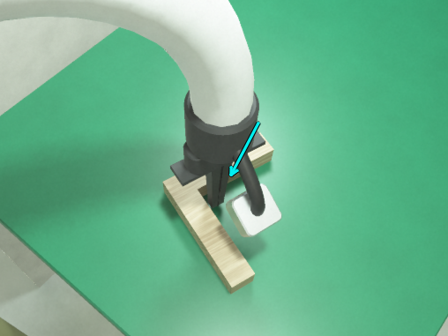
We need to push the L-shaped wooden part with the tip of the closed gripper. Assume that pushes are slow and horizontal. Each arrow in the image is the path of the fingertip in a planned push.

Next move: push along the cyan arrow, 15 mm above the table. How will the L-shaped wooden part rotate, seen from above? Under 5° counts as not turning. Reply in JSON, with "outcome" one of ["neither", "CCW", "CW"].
{"outcome": "CW"}
